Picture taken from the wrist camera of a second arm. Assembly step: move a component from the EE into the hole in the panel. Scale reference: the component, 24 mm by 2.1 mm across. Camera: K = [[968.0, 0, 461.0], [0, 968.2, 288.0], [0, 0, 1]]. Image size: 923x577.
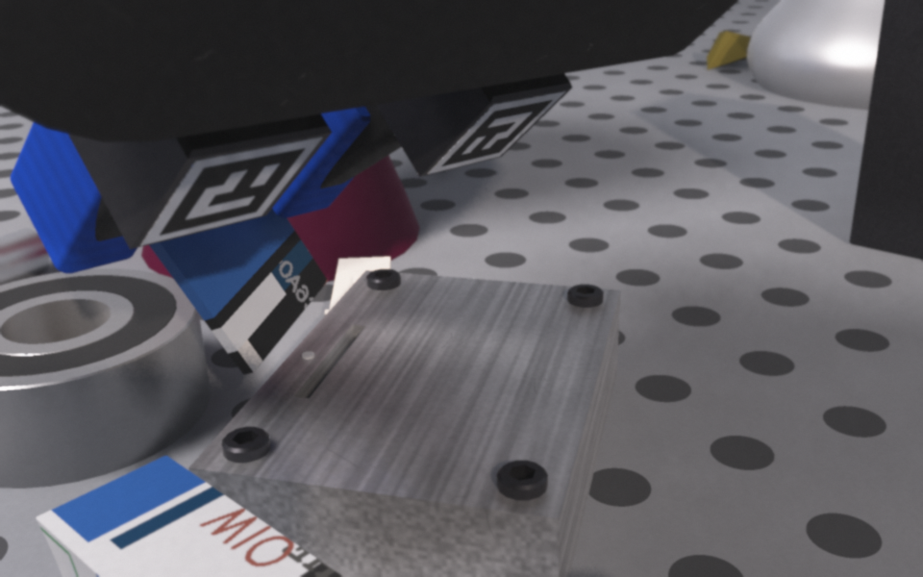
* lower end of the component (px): (288, 325)
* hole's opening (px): (332, 358)
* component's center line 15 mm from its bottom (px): (234, 247)
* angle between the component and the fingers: 68 degrees
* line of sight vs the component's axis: 72 degrees
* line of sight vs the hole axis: 63 degrees
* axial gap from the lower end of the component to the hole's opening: 5 mm
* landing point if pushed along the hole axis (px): (292, 356)
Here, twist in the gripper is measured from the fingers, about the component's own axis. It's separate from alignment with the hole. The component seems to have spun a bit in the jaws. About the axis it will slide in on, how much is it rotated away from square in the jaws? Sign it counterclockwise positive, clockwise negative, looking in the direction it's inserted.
13°
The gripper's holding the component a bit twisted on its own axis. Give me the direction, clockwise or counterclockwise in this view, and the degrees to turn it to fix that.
Clockwise, 13°
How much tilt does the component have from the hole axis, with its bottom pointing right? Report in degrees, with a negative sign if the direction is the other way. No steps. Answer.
27
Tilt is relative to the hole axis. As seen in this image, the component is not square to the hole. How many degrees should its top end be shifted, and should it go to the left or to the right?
27 degrees, to the right
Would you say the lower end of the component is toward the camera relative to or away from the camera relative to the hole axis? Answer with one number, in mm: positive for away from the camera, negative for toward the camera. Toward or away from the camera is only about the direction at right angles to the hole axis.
2
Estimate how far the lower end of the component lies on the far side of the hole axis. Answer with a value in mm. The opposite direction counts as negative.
2
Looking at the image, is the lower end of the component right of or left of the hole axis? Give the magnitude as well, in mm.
left, 6 mm
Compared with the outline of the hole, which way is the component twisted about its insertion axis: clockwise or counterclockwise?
It's twisted clockwise.
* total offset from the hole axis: 7 mm
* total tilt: 27 degrees
